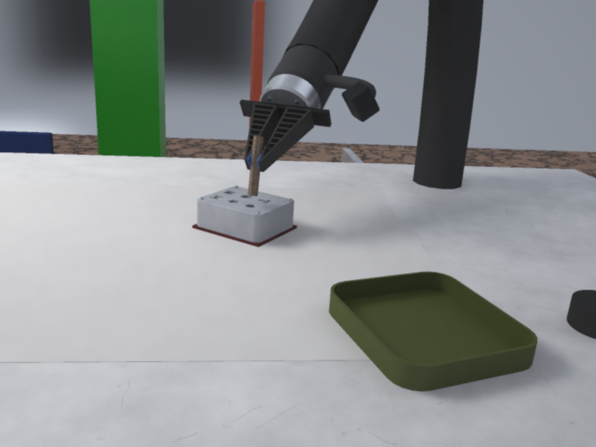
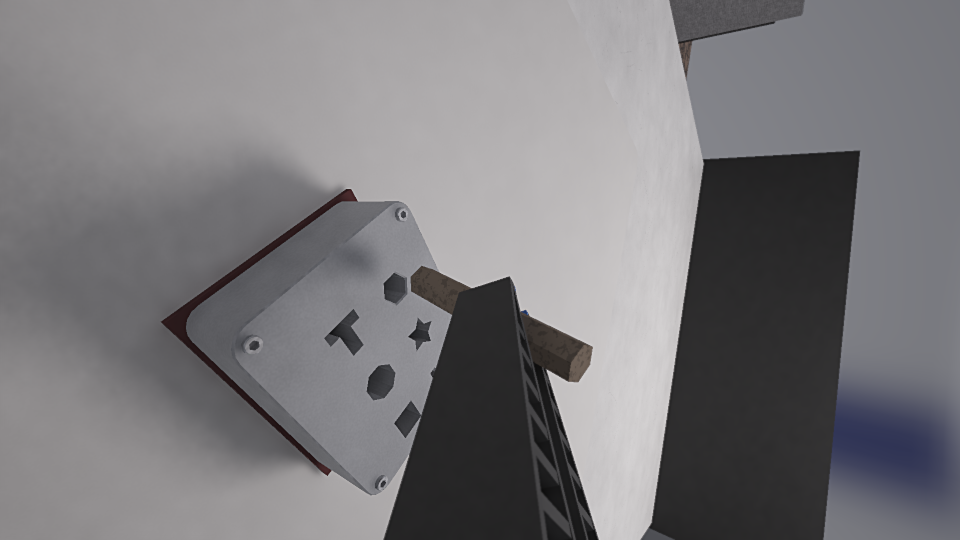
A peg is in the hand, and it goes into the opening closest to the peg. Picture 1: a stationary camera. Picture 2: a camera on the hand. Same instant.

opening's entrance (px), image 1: (250, 205)
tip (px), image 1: (252, 195)
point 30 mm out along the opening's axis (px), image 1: (251, 178)
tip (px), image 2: (422, 280)
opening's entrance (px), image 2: (395, 288)
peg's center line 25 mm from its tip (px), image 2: (472, 306)
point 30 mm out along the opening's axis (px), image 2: (461, 300)
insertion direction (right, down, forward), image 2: [-0.81, -0.10, 0.58]
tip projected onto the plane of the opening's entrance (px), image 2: (396, 276)
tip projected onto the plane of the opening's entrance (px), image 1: (252, 207)
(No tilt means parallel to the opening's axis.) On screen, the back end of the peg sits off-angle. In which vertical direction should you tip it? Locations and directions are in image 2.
Up
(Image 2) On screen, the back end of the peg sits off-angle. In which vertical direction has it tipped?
Down
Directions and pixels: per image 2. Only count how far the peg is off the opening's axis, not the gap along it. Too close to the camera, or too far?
Too close.
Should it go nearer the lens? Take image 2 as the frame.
No
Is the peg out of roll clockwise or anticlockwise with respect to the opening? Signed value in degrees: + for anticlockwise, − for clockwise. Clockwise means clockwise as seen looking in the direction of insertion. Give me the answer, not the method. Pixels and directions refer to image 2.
9
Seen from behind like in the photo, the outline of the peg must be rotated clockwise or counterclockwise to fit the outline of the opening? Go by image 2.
clockwise
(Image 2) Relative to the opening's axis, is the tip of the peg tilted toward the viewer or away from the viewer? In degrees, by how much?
6° away
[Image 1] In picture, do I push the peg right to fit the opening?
No
